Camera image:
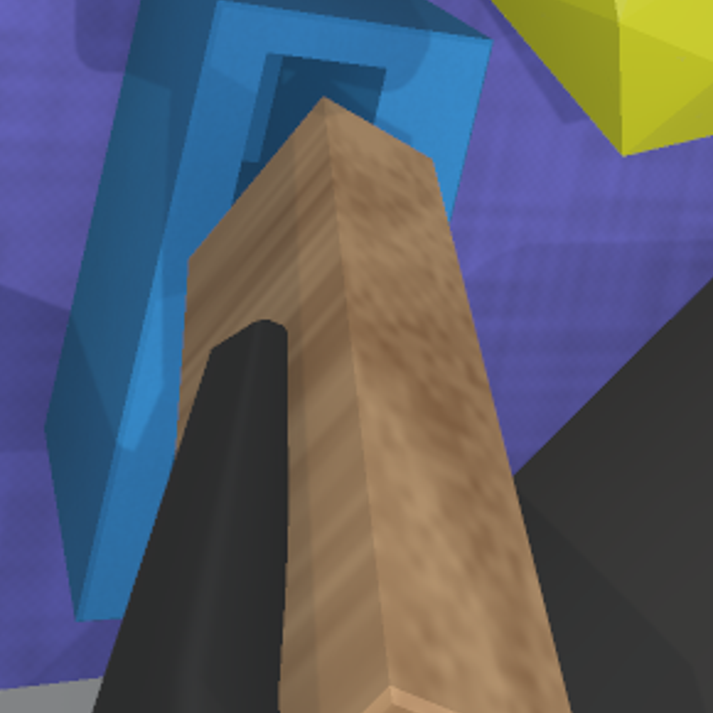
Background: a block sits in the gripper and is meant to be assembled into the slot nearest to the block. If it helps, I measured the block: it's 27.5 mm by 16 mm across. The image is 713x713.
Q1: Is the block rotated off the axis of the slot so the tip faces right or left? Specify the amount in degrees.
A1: right, 15.4°
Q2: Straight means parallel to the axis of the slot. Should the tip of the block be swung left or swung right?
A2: It should be swung left.
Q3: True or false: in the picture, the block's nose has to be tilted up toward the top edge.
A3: False
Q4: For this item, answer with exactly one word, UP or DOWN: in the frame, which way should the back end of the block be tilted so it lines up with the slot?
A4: UP
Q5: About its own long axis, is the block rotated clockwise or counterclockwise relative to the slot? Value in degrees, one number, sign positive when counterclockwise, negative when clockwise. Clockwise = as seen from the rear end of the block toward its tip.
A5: -19.5
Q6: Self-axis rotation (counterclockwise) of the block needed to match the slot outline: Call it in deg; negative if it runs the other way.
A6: 19.5
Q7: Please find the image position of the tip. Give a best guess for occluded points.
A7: (309, 206)
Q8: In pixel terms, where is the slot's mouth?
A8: (303, 166)
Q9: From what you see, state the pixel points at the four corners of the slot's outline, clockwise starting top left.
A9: (266, 52), (387, 68), (338, 274), (216, 268)
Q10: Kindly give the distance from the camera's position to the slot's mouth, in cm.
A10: 15.0 cm
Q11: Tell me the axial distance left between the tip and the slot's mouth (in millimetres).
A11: 11.7 mm
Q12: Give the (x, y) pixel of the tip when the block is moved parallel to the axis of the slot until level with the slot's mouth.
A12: (280, 167)
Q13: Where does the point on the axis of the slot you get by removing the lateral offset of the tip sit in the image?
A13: (334, 204)
